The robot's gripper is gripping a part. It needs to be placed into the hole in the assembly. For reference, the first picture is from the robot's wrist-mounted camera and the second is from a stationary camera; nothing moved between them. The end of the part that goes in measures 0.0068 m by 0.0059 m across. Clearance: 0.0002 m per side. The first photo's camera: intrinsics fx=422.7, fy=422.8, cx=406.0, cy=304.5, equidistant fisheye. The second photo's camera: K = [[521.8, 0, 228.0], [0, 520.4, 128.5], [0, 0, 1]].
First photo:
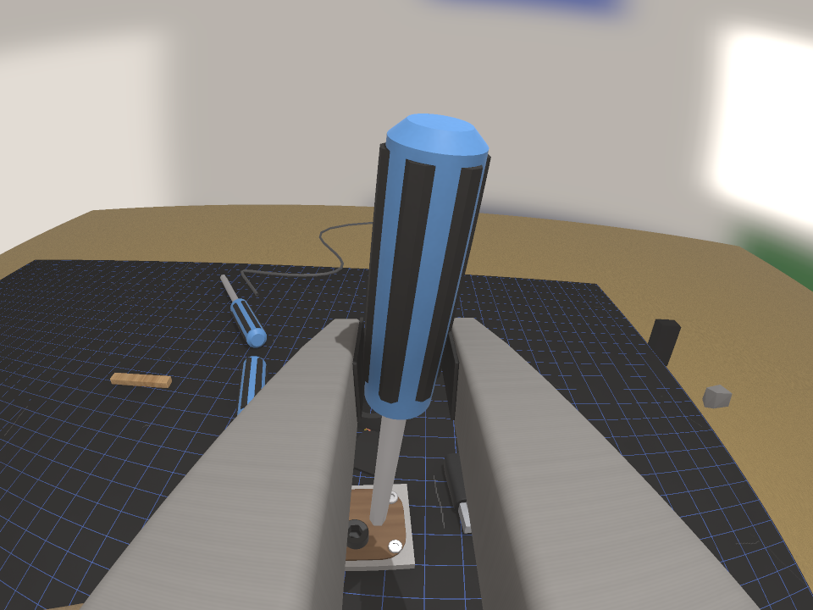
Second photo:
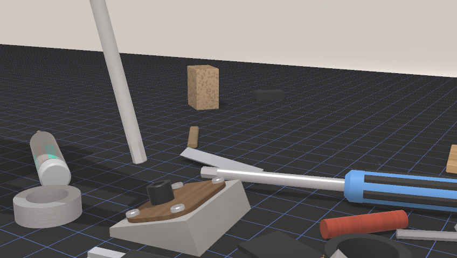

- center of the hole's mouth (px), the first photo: [355, 531]
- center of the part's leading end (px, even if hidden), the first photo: [377, 519]
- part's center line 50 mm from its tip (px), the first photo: [387, 461]
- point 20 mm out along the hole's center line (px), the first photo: [353, 516]
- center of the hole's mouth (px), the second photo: [158, 183]
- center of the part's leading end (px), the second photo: [140, 162]
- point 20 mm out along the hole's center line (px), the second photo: [147, 144]
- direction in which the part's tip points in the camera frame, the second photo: [0.22, 0.96, 0.19]
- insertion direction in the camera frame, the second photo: [0.24, 0.96, 0.12]
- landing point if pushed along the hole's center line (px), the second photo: [148, 189]
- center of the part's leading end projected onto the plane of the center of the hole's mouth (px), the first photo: [377, 529]
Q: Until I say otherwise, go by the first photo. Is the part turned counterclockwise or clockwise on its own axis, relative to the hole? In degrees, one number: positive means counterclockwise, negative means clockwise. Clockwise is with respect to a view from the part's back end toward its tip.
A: -3.7
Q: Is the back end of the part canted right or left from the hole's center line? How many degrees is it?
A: right, 2.8 deg
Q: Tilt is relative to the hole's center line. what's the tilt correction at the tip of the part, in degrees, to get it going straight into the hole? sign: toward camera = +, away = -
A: -2.9°
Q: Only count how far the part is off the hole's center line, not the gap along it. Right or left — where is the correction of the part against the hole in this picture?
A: Left
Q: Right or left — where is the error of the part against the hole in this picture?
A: Right
